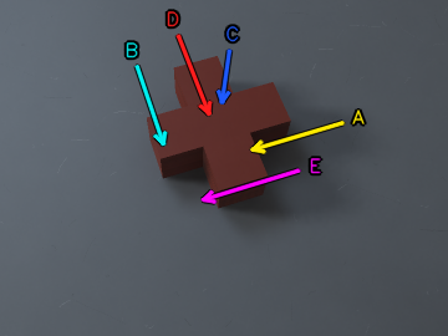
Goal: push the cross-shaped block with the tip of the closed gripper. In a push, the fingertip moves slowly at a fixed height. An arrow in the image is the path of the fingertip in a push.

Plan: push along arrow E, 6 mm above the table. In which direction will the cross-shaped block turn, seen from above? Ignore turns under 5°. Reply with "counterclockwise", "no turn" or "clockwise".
clockwise
